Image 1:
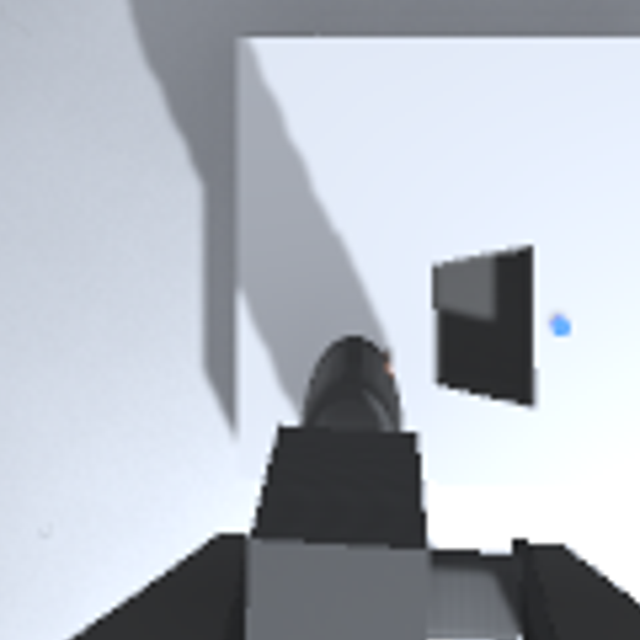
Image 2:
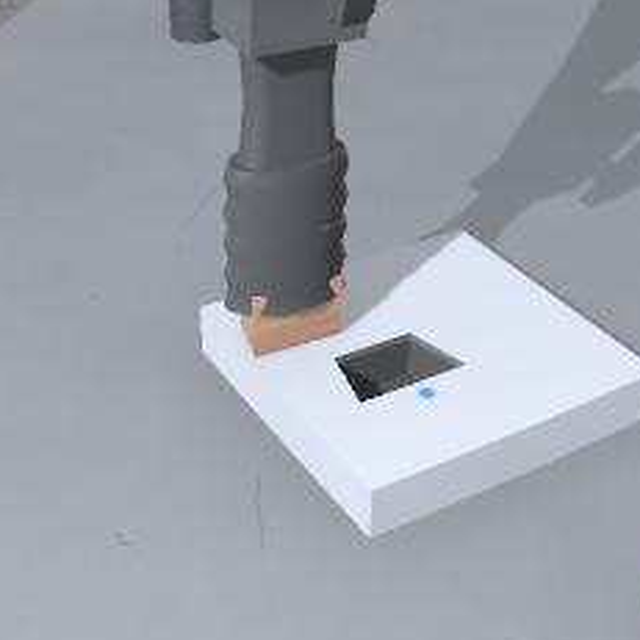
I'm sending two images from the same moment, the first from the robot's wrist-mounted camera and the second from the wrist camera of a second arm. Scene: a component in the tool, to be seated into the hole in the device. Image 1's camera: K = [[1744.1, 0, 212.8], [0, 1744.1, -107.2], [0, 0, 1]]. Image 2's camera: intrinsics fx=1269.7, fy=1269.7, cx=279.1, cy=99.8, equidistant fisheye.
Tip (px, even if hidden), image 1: (353, 411)
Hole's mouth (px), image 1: (483, 325)
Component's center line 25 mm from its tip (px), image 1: (349, 469)
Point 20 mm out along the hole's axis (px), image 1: (495, 363)
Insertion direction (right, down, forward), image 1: [0.10, 0.06, 0.99]
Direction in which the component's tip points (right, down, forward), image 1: [0.09, 0.08, 0.99]
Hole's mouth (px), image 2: (393, 364)
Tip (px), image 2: (284, 332)
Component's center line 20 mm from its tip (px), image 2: (286, 210)
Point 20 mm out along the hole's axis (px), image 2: (398, 239)
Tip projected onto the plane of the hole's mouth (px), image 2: (284, 334)
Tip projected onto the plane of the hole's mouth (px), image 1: (353, 411)
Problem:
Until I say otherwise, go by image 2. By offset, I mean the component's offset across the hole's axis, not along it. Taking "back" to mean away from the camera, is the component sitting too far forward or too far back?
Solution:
too far back
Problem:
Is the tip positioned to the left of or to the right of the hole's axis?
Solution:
Left
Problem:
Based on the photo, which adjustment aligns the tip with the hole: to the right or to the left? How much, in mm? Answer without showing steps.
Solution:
15.3 mm right
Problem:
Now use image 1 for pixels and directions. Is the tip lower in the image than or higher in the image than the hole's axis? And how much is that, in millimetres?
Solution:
9.4 mm lower
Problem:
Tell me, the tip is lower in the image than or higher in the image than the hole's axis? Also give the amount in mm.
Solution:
9.4 mm lower
